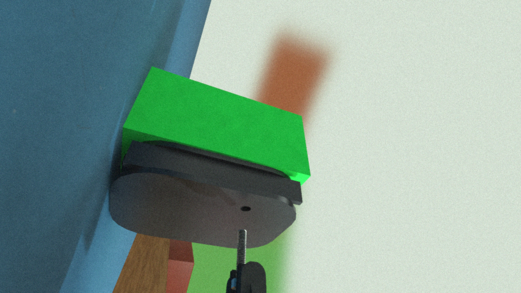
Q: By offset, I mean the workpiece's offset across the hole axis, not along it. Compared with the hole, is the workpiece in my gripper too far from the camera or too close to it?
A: It's too far from the camera.

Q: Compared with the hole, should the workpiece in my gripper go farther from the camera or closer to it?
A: It should go closer to the camera.

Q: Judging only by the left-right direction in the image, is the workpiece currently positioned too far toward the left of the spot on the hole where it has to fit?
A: Yes

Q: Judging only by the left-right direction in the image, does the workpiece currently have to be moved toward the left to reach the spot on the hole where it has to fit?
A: No

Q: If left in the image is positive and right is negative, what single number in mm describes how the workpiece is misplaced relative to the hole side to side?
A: +1.2 mm
